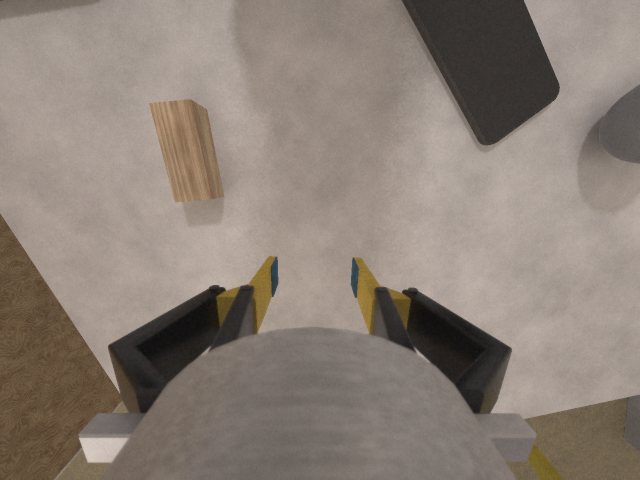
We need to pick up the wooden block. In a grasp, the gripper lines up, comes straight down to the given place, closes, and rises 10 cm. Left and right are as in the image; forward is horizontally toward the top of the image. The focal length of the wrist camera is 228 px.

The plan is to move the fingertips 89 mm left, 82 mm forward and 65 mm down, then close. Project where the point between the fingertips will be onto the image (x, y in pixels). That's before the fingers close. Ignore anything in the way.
(215, 157)

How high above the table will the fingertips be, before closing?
8 mm

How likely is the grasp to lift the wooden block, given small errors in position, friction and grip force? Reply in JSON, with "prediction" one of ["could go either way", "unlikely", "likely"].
{"prediction": "unlikely"}

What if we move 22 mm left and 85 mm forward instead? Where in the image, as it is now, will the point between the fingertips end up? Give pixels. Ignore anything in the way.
(279, 144)

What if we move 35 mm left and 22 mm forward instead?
(264, 242)

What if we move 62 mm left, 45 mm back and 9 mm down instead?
(238, 318)

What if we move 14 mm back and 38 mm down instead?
(315, 268)
